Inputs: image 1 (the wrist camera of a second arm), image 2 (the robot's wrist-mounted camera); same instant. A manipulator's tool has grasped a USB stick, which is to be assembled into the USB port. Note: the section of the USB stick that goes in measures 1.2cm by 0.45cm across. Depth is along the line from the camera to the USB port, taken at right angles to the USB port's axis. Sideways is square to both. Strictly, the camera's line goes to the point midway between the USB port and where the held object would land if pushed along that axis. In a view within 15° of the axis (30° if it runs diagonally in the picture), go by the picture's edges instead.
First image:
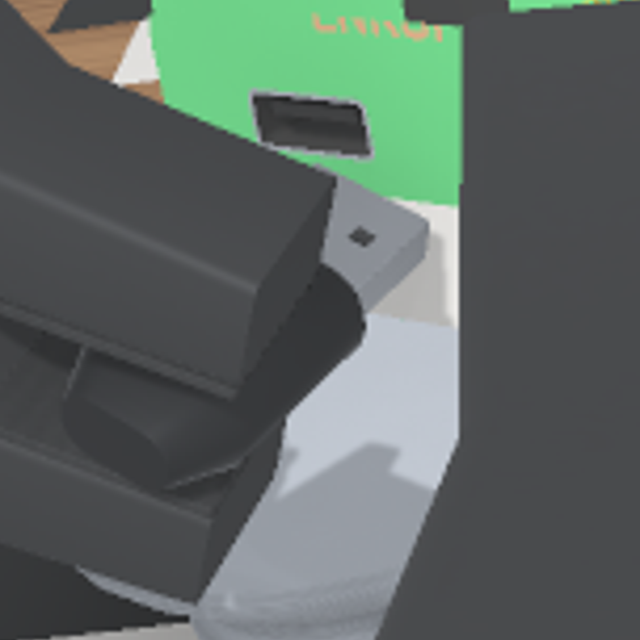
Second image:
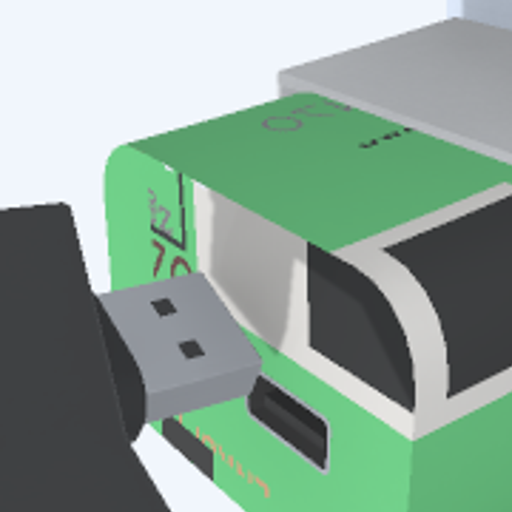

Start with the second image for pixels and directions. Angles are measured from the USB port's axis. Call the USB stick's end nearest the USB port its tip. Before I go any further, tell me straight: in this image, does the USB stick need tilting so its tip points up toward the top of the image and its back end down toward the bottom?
Yes
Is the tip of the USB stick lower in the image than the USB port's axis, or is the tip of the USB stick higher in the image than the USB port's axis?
Higher
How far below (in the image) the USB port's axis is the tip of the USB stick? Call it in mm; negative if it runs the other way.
-9
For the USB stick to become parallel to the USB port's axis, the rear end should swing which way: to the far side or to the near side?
Far side
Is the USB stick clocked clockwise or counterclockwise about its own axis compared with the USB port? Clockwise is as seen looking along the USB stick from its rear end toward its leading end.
Clockwise
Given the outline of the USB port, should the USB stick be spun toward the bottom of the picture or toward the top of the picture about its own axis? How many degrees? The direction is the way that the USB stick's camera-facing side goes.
Up, 22°
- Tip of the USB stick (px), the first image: (371, 209)
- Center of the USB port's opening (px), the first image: (310, 124)
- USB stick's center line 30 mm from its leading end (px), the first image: (151, 409)
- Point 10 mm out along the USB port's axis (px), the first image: (238, 172)
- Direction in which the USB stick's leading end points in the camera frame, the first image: [0.55, -0.41, 0.73]
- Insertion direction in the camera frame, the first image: [0.57, -0.33, 0.75]
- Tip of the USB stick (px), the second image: (226, 331)
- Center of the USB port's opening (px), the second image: (286, 417)
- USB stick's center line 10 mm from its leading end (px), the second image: (128, 356)
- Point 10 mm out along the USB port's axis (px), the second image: (188, 455)
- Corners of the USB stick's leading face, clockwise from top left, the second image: (202, 269), (265, 361), (251, 395), (191, 303)
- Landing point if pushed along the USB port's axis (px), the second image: (244, 324)
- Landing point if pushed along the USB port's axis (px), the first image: (384, 199)
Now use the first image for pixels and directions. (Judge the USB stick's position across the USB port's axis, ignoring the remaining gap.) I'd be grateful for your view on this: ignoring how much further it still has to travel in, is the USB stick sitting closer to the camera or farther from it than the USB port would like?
closer
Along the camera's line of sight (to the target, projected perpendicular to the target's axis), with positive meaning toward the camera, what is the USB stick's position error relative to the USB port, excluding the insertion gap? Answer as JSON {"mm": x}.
{"mm": 2}
